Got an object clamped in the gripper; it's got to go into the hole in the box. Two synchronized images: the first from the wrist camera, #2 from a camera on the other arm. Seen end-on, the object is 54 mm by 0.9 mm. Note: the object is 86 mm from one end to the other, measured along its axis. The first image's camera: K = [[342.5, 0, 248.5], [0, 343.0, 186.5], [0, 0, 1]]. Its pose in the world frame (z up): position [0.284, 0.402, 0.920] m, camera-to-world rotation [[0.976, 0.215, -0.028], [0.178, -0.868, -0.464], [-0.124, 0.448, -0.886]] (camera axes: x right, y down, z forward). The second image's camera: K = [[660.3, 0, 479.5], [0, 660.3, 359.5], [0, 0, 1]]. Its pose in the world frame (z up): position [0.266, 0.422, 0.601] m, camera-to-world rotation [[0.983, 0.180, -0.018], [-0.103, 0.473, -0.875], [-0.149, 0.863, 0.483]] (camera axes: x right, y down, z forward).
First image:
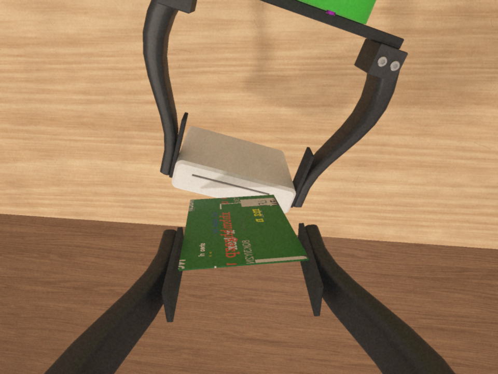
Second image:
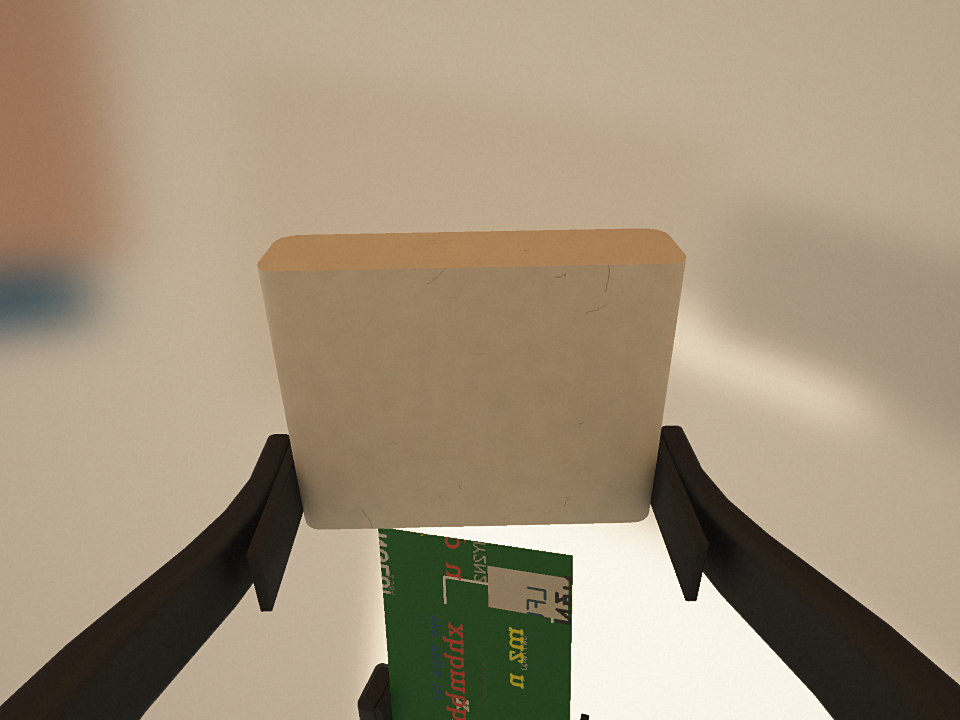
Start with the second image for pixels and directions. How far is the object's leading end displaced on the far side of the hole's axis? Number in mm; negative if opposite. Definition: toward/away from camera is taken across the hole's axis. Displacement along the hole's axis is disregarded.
2
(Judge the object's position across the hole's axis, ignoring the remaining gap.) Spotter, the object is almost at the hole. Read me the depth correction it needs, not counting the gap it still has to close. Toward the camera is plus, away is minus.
+2 mm
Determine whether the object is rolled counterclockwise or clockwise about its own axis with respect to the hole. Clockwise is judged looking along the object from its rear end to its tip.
Counterclockwise
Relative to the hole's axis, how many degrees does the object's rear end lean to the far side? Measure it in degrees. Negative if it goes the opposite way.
-13
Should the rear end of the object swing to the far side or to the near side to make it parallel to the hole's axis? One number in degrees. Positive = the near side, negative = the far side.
-13
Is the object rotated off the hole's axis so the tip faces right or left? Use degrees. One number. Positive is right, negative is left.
0
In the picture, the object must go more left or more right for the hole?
More left
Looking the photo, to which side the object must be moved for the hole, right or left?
Left
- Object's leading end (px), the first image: (232, 197)
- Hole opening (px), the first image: (231, 185)
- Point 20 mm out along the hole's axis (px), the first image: (231, 200)
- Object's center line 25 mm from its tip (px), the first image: (235, 211)
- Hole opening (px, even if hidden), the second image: (465, 509)
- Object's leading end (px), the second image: (471, 540)
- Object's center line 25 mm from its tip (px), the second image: (473, 621)
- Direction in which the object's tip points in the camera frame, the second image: [-0.02, -0.96, -0.28]
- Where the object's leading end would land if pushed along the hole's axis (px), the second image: (470, 503)
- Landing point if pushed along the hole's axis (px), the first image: (232, 187)
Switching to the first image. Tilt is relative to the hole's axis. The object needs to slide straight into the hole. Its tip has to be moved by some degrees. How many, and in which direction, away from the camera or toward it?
13 degrees, toward the camera.
